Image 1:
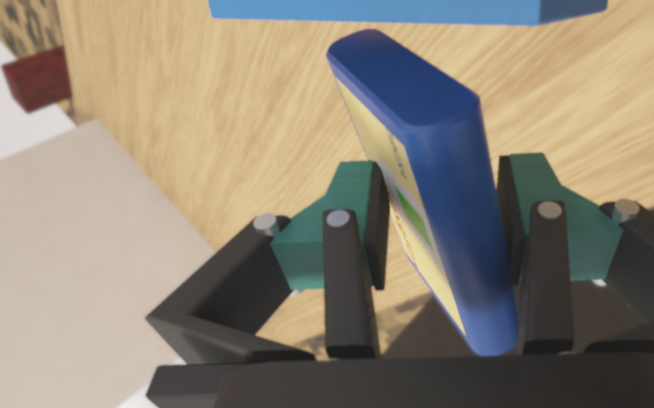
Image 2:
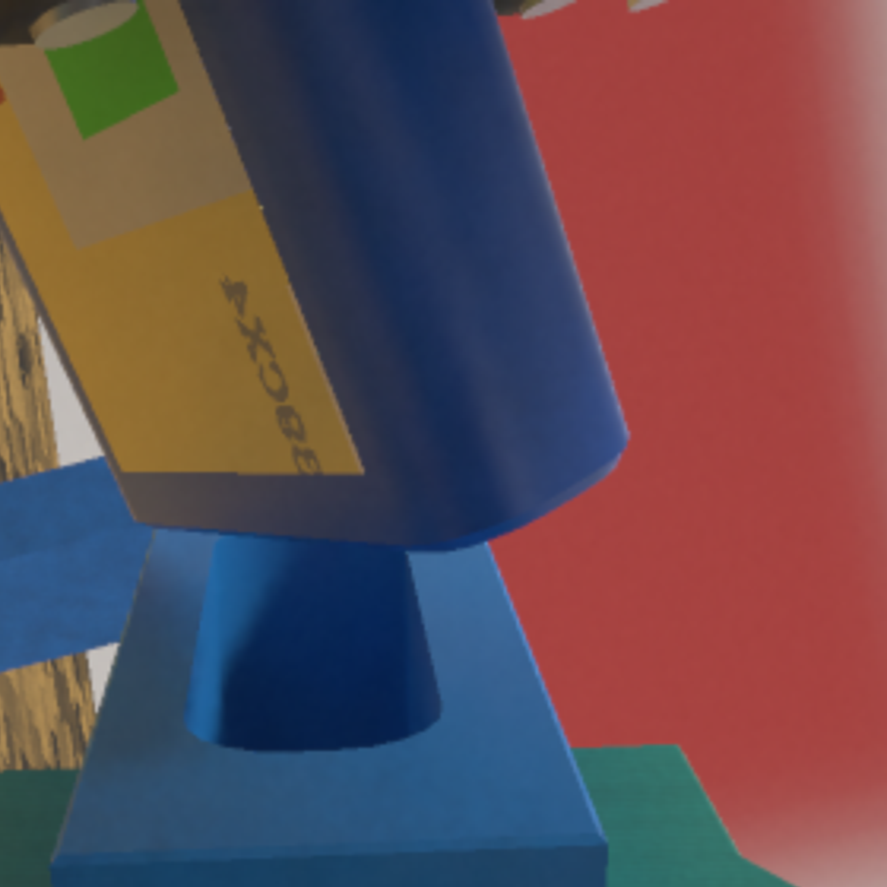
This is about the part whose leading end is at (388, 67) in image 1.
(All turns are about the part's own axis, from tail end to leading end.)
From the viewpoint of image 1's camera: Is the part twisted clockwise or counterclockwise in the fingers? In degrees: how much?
27° counterclockwise
